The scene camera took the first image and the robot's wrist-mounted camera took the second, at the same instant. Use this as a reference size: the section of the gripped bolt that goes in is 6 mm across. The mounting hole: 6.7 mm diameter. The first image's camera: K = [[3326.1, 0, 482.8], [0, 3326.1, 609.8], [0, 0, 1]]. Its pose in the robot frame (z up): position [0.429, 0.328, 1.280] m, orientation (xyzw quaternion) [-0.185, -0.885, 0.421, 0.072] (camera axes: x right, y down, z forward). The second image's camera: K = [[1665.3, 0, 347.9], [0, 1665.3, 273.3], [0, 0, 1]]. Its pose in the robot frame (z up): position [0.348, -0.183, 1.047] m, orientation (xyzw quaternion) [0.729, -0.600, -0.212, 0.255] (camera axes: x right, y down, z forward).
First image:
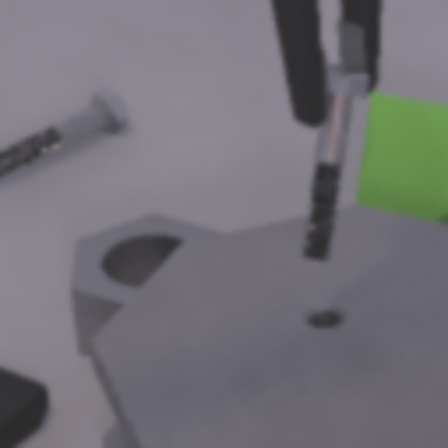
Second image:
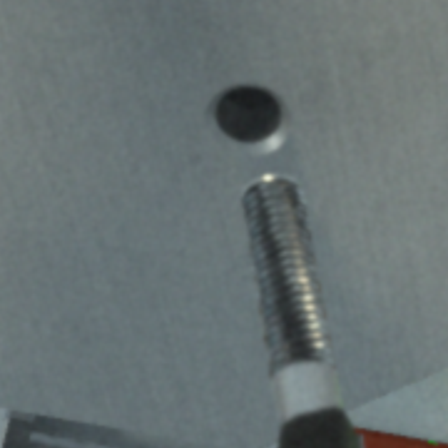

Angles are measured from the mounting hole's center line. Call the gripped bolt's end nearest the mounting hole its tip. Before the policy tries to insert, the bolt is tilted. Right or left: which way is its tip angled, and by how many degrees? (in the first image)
Left, 12 degrees
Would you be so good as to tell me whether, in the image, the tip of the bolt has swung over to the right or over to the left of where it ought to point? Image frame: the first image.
It has swung 12° over to the left.
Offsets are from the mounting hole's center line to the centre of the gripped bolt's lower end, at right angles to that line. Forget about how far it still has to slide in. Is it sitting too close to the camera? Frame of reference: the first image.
No
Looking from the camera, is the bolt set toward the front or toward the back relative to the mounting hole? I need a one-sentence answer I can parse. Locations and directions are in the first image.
It is set toward the back.
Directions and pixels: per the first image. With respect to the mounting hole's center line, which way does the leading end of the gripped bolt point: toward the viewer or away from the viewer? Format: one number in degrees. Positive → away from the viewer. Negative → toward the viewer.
-19
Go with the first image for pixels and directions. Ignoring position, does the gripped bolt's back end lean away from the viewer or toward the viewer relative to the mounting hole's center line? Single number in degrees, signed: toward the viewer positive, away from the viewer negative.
-19
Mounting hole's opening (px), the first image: [325, 316]
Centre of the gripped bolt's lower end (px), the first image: [314, 259]
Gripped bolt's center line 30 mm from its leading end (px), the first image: [336, 109]
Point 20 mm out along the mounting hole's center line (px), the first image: [319, 230]
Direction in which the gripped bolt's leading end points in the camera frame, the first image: [-0.16, 0.93, 0.34]
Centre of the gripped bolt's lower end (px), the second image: [270, 191]
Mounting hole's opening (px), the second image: [248, 120]
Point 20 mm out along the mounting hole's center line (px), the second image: [237, 243]
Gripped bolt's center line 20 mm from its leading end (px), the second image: [303, 376]
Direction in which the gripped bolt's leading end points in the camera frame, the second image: [-0.17, -0.84, 0.51]
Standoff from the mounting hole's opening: 11.9 mm
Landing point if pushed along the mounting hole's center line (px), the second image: [275, 121]
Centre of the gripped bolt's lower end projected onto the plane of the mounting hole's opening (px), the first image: [318, 309]
